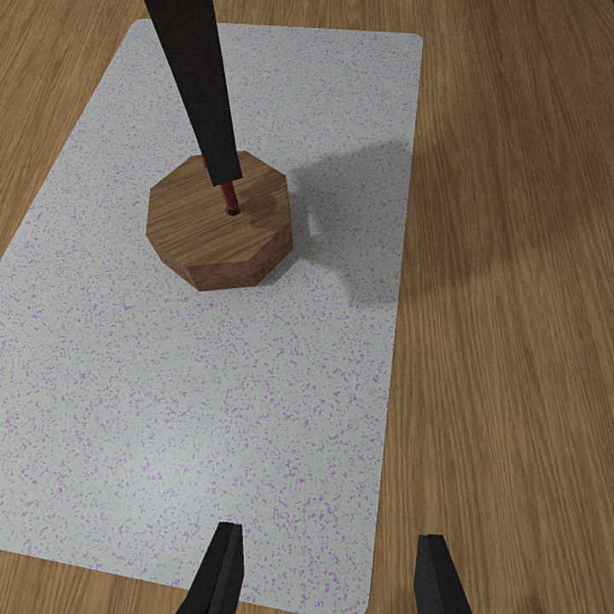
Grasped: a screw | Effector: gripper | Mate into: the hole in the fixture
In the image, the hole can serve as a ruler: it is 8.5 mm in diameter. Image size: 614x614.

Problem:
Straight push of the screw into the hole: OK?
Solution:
Yes. It's lined up and straight, so slide it straight in.
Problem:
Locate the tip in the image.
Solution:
[232, 205]
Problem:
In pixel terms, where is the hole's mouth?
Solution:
[233, 209]
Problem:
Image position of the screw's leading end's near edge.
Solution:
[234, 209]
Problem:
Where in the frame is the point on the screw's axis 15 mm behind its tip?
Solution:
[228, 190]
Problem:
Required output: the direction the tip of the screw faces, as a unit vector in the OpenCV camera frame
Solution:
[0.05, 0.46, 0.89]
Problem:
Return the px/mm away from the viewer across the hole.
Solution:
1.2
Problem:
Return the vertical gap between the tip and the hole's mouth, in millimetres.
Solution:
3.7
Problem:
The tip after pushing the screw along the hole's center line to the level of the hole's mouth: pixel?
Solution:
[233, 209]
